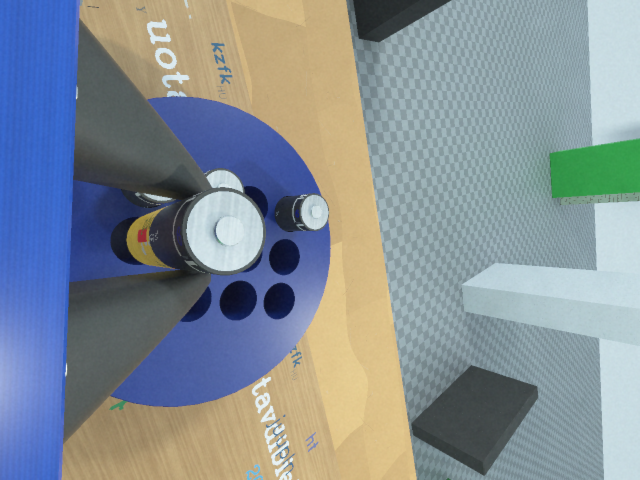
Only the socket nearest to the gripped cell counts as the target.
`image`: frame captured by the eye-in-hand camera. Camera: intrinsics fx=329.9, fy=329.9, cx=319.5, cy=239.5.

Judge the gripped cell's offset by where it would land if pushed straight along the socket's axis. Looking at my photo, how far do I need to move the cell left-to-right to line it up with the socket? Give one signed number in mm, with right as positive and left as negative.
-2.1 mm

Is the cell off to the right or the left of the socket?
It's off to the right.

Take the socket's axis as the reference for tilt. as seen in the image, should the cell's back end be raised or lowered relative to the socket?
it should be lowered.

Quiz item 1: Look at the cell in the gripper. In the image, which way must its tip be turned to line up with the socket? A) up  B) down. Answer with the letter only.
A

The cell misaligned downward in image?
No
